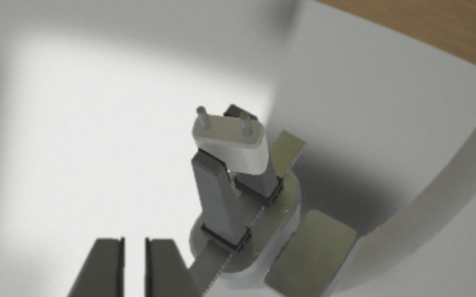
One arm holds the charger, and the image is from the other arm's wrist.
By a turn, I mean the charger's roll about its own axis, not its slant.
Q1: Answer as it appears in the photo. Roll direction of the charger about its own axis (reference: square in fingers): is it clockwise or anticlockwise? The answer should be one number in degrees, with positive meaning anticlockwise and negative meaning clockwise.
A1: 21
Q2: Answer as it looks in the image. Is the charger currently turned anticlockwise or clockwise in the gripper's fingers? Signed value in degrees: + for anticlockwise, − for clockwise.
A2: 21
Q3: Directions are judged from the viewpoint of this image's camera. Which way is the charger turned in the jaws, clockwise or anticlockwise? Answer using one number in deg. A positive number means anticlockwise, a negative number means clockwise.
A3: 21
